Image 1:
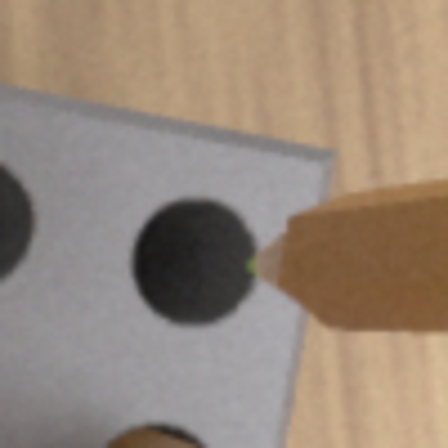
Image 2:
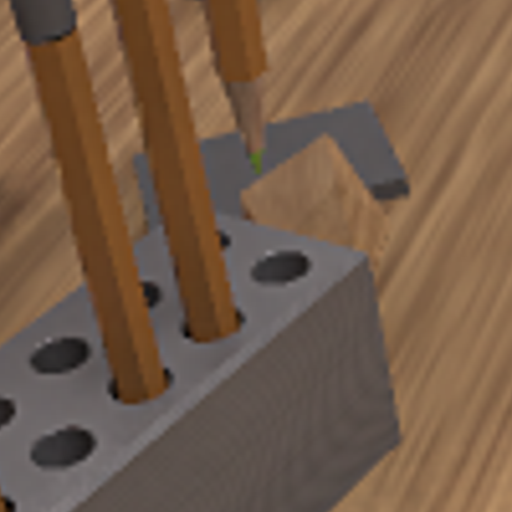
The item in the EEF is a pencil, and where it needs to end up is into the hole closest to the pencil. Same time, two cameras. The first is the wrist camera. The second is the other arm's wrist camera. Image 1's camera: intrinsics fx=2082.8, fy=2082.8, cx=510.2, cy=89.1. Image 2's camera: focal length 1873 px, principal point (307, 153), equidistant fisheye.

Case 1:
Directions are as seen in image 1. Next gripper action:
It's lined up and straight, so push it straight in.
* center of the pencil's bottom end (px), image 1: (254, 266)
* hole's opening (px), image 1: (195, 262)
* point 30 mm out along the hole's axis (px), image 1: (310, 269)
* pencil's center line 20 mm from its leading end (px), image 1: (348, 260)
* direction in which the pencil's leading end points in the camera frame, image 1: [-0.40, 0.09, 0.91]
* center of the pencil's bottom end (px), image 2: (258, 174)
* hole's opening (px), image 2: (280, 267)
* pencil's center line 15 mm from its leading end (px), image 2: (244, 91)
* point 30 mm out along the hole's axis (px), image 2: (247, 109)
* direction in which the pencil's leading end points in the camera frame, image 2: [0.14, 0.88, 0.46]
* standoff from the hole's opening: 18.0 mm
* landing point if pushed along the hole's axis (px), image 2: (278, 266)
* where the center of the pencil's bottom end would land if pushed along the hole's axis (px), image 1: (190, 262)
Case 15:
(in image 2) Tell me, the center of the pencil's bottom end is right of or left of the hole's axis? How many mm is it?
0.3 mm left
